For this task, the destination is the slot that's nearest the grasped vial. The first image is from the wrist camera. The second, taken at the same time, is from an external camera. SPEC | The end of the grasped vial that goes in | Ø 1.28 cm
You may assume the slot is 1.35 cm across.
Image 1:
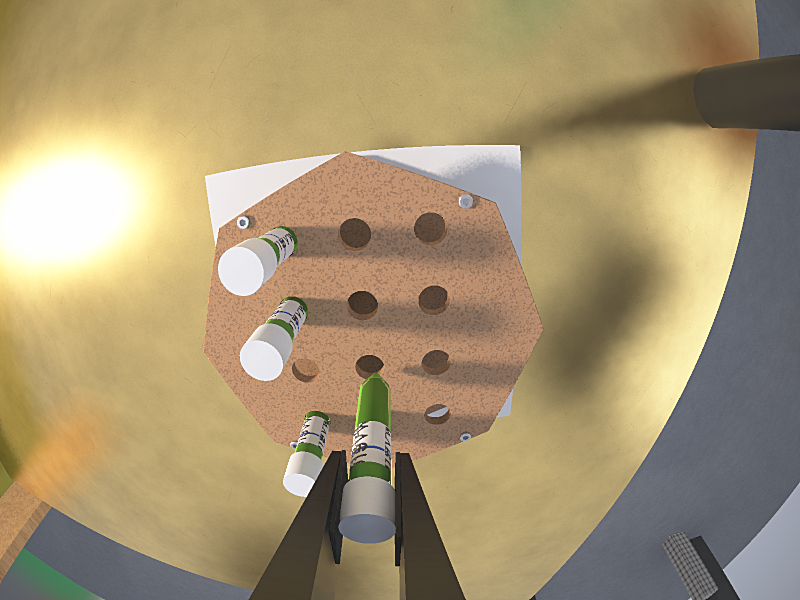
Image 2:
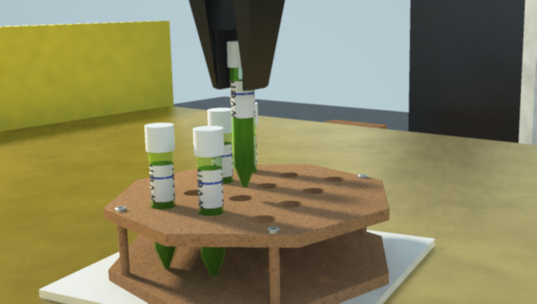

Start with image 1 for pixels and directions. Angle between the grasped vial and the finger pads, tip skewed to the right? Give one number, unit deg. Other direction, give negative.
0
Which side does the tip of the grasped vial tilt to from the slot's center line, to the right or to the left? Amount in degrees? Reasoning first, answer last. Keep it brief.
Tip at (376, 376)
50 mm back along its center line: (371, 455)
If it were straight, that would be at (370, 455)
The difference has a component of 0.5 px to the right
At about 3.05 px/mm, that's 0.5 / 3.05 = 0.2 mm
Its back end leans asin(0.2 / 50) = 0° that way
So: 0°
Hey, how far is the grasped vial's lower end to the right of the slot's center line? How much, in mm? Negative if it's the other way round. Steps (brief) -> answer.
Tip at (376, 376), slot at (369, 367)
Gap along the axis ≈ 6.9 mm
Pushed straight in, it lands at (376, 367)
Its miss has a component of 6.9 px to the right
Scale that way ≈ 2.17 px/mm
Offset = 6.9 / 2.17 = 3.2 mm
So: 3.2
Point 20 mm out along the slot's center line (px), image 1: (367, 392)
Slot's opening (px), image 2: (240, 198)
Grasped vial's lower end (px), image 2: (245, 186)
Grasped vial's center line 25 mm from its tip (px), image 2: (243, 142)
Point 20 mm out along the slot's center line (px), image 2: (239, 163)
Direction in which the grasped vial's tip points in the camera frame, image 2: [0.02, 0.98, 0.20]
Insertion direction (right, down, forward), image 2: [0.02, 0.98, 0.20]
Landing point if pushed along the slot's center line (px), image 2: (245, 199)
